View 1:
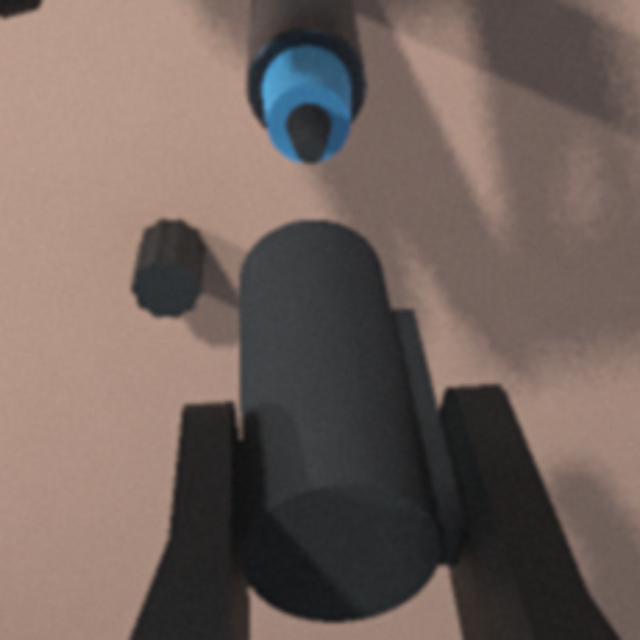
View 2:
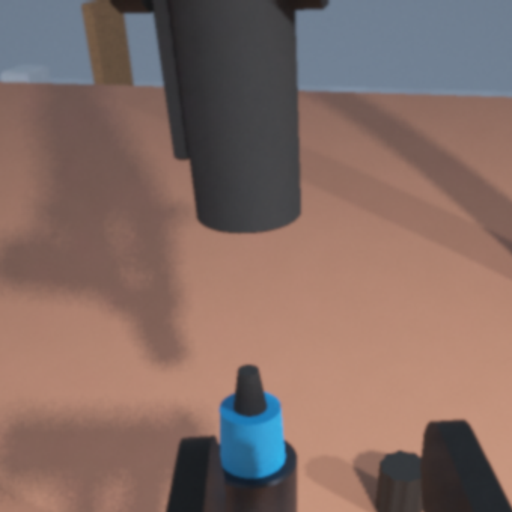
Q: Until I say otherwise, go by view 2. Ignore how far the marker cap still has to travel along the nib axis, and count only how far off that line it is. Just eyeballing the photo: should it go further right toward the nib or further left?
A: It should go further left.
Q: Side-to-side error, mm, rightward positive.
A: 1.6 mm
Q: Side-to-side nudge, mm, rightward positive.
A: -1.6 mm
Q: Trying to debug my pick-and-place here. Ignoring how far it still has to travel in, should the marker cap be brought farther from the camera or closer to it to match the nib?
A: Closer
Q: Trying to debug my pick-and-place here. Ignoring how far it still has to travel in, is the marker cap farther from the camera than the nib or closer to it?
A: Farther
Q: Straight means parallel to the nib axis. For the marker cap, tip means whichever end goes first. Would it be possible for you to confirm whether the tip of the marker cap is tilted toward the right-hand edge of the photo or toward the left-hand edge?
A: It is tilted toward the right-hand edge.
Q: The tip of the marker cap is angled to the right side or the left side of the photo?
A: It is angled to the right side.
